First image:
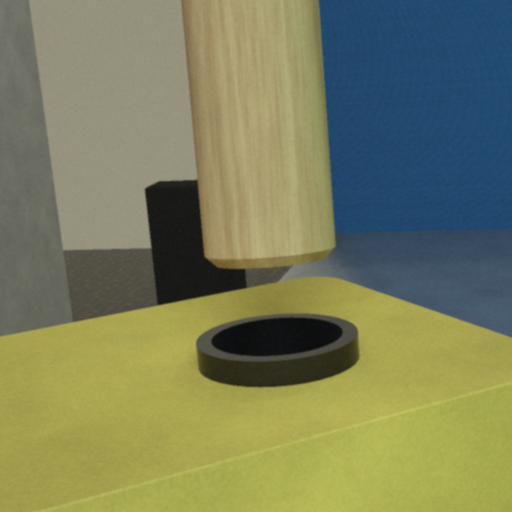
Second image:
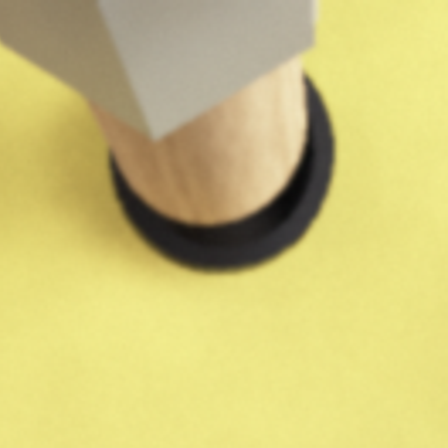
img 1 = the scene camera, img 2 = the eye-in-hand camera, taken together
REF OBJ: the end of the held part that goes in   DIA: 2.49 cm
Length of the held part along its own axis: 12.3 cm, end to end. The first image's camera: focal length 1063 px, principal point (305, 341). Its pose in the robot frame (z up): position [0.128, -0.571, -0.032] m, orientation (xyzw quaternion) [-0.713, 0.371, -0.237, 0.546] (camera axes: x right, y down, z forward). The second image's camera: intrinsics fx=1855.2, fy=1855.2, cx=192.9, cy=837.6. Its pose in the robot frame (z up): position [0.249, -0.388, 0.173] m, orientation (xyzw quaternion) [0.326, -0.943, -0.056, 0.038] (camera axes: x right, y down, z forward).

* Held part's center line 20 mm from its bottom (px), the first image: (262, 154)
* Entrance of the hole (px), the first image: (277, 335)
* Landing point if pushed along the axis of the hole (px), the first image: (276, 332)
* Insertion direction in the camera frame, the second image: [-0.04, -0.13, 0.99]
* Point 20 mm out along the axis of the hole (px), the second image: (230, 114)
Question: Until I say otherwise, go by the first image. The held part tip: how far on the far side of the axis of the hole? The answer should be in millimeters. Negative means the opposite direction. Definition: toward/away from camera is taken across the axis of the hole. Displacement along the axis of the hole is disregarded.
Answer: 2.5
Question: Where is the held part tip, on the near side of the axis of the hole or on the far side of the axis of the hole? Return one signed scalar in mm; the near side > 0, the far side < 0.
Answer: -2.5
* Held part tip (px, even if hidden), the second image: (208, 126)
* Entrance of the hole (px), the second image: (222, 151)
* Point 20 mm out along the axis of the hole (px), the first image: (268, 232)
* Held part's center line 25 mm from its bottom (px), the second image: (194, 74)
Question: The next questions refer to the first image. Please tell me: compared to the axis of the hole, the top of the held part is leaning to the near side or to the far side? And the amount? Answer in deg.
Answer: 6° to the far side
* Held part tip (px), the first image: (271, 261)
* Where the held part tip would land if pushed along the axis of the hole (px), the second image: (204, 152)
